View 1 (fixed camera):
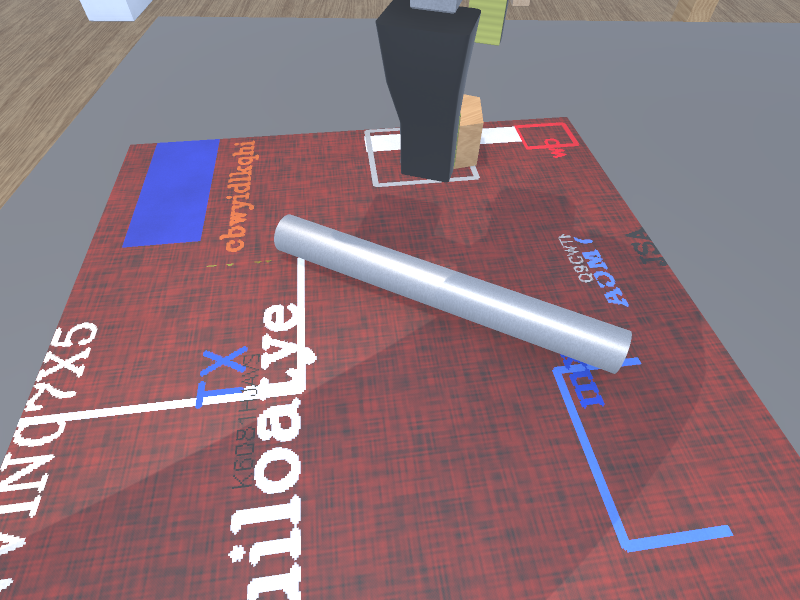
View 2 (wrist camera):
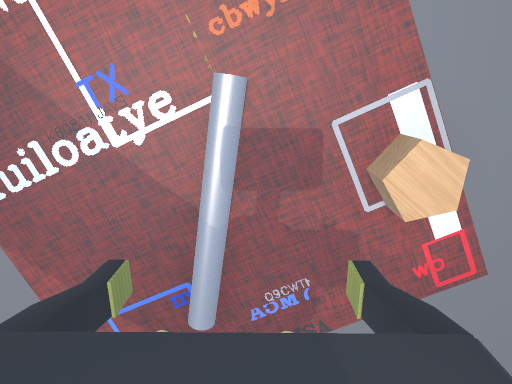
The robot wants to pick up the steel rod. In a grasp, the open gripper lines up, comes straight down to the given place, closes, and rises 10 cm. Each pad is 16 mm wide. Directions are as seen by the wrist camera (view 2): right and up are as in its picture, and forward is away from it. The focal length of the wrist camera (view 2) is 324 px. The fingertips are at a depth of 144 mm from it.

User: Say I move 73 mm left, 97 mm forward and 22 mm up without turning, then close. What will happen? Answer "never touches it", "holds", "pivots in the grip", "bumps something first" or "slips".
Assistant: bumps something first

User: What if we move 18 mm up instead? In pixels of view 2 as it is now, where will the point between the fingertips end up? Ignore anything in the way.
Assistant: (238, 234)

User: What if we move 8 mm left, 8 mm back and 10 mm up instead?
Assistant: (219, 257)

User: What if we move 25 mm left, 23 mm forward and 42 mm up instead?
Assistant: (192, 182)

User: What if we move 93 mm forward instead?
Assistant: (245, 243)

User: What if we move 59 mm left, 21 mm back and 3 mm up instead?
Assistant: (79, 282)

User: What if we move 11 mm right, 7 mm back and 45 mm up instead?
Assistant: (264, 174)

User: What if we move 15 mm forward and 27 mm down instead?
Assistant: (240, 322)

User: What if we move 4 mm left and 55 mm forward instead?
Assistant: (237, 253)
